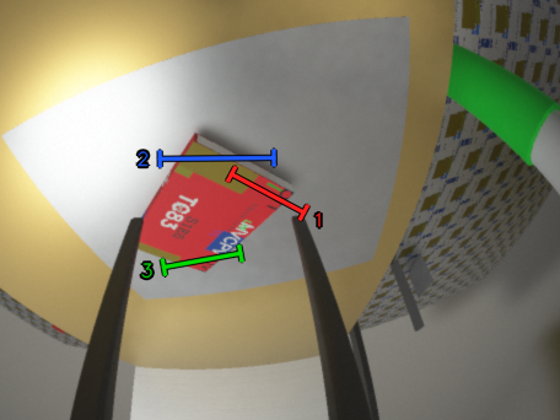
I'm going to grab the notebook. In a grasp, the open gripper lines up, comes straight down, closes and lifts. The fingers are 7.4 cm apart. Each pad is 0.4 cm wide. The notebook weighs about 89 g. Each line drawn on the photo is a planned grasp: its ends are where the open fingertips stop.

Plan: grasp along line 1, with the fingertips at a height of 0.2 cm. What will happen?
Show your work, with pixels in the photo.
Open fingertips: (231, 174) and (303, 212)
Way in: a finger hits the notebook at (231, 182).
Answer: A finger hits the notebook on the way in.
